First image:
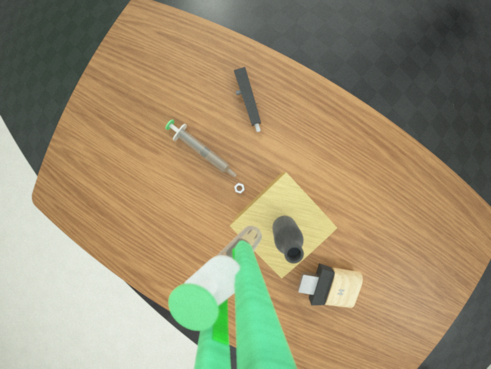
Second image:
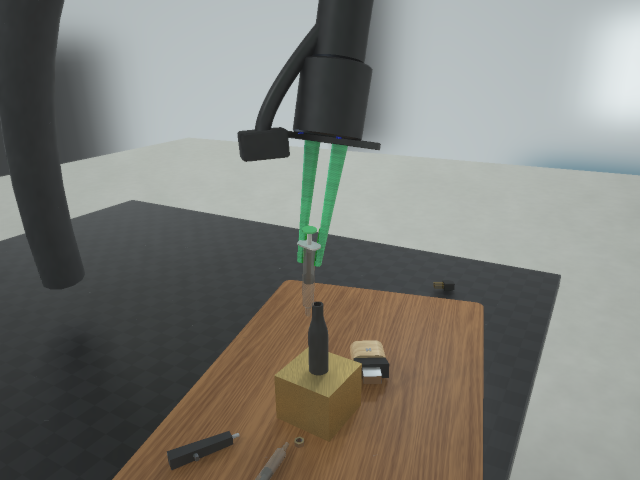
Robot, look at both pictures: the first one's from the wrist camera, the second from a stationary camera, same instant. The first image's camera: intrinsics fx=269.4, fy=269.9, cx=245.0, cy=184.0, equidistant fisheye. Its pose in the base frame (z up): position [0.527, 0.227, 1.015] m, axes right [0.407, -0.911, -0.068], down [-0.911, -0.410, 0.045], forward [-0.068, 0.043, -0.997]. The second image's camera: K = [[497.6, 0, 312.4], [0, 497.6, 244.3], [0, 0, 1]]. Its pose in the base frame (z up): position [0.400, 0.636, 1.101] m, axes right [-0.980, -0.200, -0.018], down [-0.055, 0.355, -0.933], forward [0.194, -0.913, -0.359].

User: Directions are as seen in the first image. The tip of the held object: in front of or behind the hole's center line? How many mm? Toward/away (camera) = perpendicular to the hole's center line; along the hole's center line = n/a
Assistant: In front, 18.7 mm
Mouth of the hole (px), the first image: (294, 254)
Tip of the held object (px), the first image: (255, 230)
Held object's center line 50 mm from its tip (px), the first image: (234, 257)
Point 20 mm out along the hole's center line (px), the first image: (298, 265)
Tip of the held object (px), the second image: (307, 315)
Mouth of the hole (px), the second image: (317, 304)
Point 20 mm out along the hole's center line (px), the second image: (317, 286)
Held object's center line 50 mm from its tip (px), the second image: (308, 271)
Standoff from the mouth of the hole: 1.5 mm
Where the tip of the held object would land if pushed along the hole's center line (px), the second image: (308, 316)
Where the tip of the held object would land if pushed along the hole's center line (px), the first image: (255, 229)
